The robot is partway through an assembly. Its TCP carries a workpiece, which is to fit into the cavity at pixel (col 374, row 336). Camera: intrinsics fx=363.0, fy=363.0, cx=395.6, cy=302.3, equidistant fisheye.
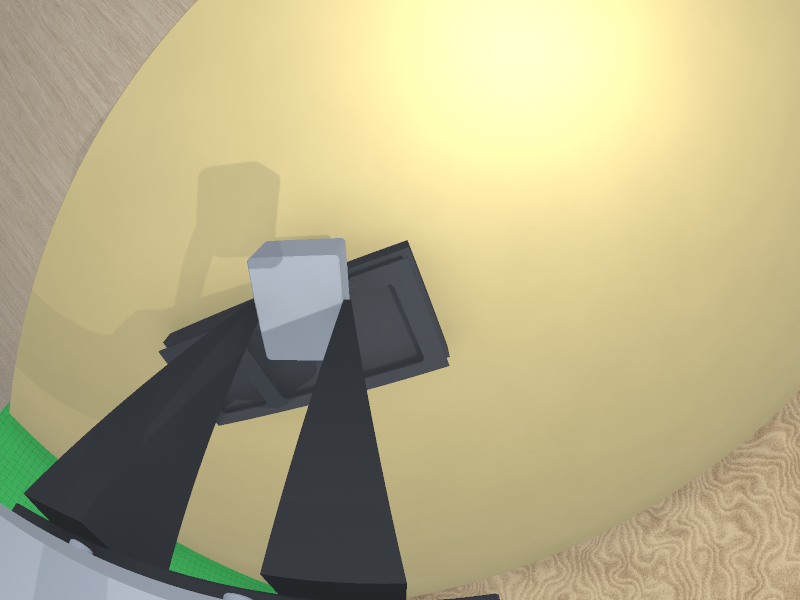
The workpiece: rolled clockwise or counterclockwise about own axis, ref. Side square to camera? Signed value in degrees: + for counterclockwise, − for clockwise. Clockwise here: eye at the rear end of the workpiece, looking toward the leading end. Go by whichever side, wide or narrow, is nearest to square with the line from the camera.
+29

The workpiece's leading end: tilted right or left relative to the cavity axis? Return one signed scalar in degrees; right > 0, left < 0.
0

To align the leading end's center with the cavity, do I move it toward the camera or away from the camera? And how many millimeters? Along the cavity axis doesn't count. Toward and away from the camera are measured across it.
Away, 25.0 mm

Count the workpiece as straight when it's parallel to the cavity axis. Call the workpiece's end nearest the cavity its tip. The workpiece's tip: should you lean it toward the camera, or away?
toward

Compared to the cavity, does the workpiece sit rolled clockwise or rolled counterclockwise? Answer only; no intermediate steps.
Clockwise

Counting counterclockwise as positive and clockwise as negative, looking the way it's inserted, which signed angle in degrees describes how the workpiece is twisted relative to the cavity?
-20°
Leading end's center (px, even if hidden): [309, 289]
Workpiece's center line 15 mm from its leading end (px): [302, 303]
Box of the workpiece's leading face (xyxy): [265, 238, 351, 332]
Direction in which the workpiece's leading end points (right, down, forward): [-0.01, -0.46, 0.89]
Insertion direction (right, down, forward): [-0.01, -0.49, 0.87]

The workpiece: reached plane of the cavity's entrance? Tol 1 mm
No
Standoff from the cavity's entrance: 9.3 mm
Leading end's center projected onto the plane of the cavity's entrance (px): [312, 280]
